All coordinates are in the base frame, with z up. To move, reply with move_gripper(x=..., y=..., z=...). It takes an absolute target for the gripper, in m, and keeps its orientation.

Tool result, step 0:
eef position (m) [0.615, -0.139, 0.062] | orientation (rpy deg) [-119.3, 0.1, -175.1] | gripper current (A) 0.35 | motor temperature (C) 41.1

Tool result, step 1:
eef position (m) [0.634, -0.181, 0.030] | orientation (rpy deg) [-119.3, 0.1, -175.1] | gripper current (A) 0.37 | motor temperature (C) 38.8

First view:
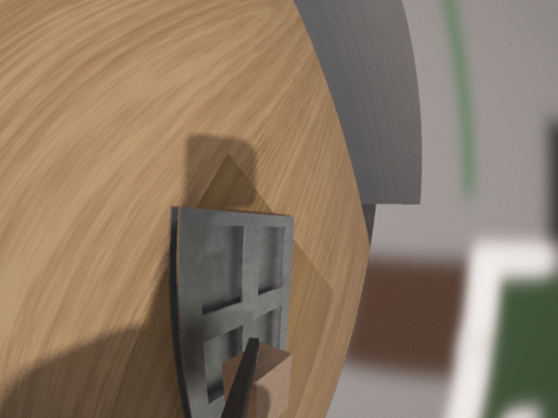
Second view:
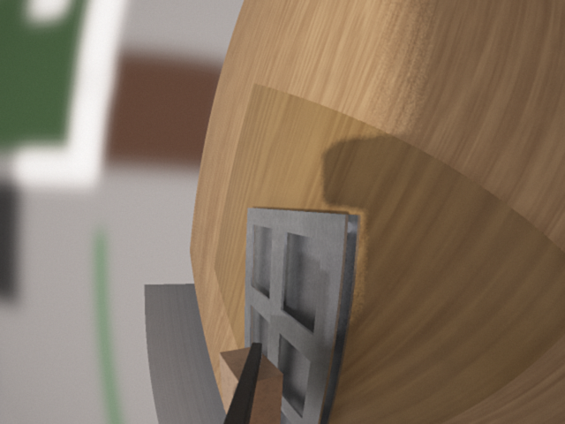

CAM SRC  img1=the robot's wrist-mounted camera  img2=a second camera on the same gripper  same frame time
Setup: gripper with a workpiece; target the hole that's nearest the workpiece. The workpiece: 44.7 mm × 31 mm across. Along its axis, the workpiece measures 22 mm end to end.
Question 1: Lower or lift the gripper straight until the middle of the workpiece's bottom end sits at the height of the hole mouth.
move_gripper(x=0.634, y=-0.181, z=0.012)

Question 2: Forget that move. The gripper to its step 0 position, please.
move_gripper(x=0.615, y=-0.139, z=0.062)
